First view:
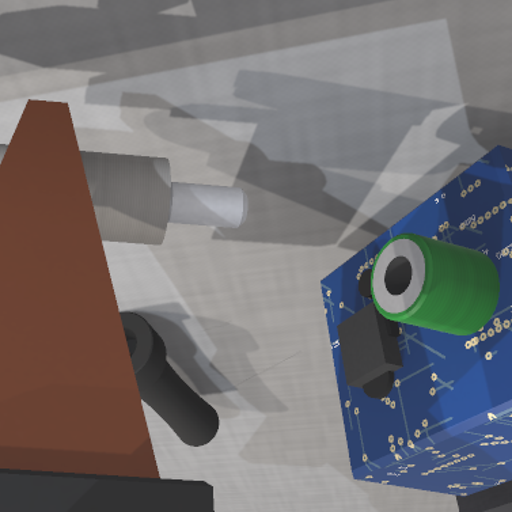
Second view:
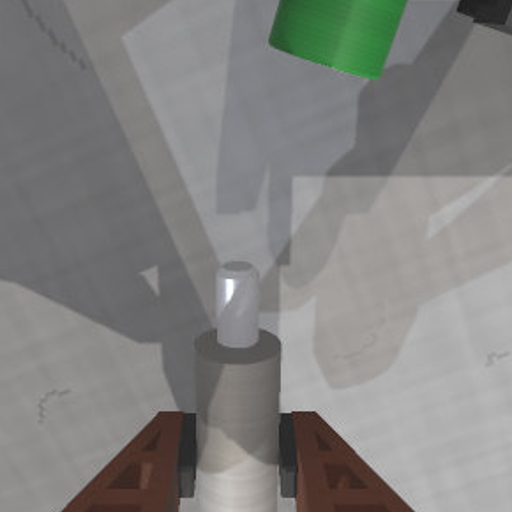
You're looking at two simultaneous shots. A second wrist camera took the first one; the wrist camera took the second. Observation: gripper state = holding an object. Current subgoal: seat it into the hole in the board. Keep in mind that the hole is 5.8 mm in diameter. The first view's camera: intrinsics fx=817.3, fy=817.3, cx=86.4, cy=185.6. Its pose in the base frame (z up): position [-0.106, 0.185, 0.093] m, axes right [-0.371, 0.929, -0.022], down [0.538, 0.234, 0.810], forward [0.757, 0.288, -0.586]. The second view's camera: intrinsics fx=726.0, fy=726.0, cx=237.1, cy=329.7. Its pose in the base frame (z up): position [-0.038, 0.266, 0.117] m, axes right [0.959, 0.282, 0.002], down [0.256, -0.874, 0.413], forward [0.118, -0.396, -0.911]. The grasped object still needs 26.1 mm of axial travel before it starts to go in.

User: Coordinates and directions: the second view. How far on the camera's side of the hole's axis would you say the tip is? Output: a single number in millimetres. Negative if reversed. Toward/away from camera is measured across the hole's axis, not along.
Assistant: -3.0
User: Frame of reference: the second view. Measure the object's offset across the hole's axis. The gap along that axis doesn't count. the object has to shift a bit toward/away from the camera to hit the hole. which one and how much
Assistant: toward, 3.0 mm
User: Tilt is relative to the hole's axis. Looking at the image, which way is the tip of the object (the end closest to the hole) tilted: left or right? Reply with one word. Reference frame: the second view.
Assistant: left
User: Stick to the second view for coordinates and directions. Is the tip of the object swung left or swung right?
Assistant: It's swung left.
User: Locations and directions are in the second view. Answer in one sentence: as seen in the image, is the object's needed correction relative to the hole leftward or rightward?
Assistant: Its needed correction is rightward.
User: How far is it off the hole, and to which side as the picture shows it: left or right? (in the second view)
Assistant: 2.3 mm to the left
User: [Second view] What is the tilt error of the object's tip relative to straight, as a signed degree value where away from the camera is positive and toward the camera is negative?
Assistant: -3°
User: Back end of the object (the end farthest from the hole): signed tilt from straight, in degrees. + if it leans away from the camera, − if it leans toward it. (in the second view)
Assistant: 3°
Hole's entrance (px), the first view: (398, 275)
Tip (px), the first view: (244, 208)
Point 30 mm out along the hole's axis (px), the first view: (212, 229)
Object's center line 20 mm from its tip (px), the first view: (96, 196)
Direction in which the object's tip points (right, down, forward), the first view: [1.00, 0.08, 0.06]
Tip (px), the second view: (237, 266)
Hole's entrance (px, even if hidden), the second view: (323, 62)
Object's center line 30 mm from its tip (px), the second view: (237, 462)
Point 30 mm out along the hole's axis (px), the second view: (243, 307)
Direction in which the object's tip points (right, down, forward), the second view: [0.00, -0.91, -0.42]
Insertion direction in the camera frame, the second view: [0.28, -0.87, -0.40]
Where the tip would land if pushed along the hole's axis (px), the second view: (303, 55)
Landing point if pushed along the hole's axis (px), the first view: (402, 249)
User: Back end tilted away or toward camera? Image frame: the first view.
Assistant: away
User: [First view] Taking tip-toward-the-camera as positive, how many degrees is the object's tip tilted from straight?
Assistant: 13 degrees
